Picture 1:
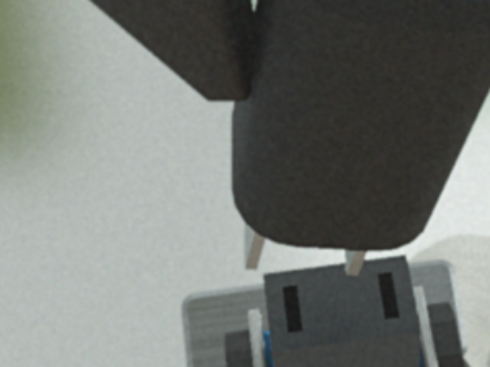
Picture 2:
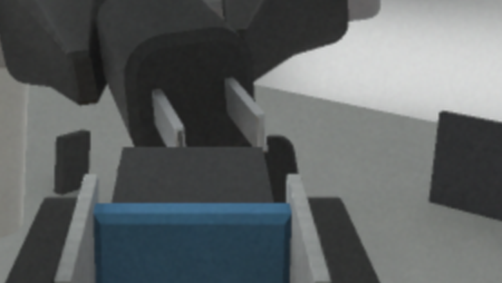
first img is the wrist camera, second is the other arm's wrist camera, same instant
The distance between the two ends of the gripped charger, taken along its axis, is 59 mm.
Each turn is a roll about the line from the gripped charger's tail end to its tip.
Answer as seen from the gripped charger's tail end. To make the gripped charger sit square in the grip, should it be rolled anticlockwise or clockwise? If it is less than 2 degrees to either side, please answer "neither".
clockwise

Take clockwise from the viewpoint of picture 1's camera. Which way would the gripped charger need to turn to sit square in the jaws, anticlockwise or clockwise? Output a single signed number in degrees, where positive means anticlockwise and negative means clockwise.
-3

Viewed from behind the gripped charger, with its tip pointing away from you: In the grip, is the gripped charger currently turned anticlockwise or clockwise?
anticlockwise

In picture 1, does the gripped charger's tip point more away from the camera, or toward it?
away
